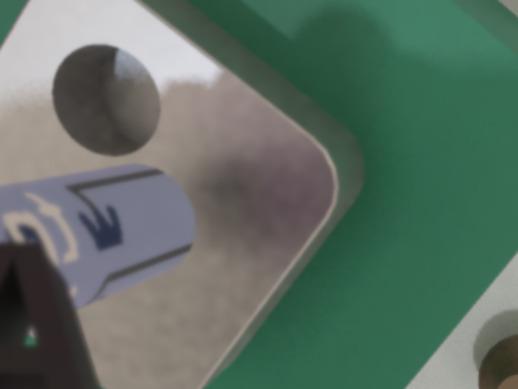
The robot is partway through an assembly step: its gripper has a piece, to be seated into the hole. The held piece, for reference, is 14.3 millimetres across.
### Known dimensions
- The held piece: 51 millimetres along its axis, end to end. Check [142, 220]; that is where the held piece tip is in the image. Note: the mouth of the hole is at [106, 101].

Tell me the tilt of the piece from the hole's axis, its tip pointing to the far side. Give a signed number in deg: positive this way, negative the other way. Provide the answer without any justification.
-1

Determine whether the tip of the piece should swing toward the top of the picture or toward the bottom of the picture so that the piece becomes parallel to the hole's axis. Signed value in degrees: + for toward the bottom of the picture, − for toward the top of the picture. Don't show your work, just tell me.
-4

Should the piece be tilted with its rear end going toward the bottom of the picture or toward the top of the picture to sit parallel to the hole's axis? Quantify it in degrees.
4° down

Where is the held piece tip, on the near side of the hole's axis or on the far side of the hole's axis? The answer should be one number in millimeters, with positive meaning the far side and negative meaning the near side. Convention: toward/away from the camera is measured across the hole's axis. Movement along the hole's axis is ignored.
-4.6

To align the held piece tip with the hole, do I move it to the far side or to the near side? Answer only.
Far side

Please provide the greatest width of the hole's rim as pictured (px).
118

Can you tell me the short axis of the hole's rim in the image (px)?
102

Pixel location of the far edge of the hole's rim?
[56, 115]

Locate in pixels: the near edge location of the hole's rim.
[156, 86]

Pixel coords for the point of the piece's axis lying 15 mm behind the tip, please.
[77, 238]

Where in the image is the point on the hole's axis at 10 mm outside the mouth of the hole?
[67, 107]

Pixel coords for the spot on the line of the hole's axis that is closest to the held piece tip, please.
[60, 108]

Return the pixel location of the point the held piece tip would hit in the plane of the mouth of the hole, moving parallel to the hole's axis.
[180, 203]

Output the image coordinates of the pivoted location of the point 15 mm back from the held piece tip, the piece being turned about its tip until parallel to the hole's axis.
[82, 246]
